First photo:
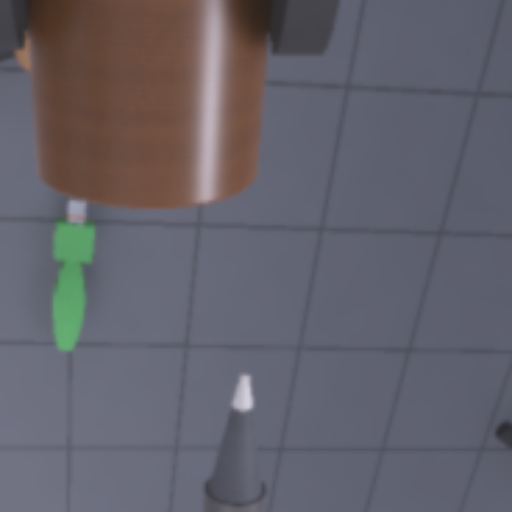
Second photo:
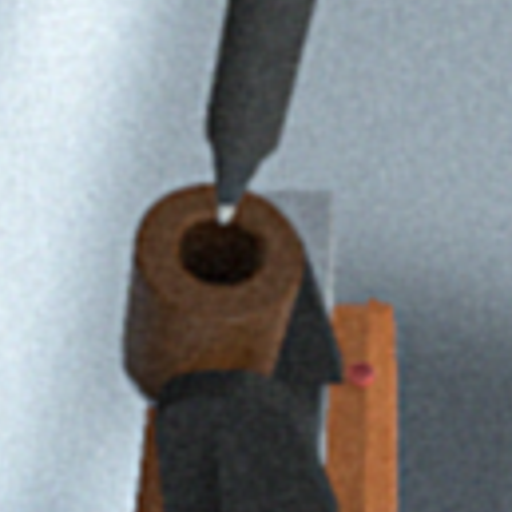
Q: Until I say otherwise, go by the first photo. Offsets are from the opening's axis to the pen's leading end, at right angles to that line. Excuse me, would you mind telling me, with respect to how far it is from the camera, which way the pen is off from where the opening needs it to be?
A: Too far from the camera
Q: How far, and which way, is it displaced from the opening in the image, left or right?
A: 12 mm right
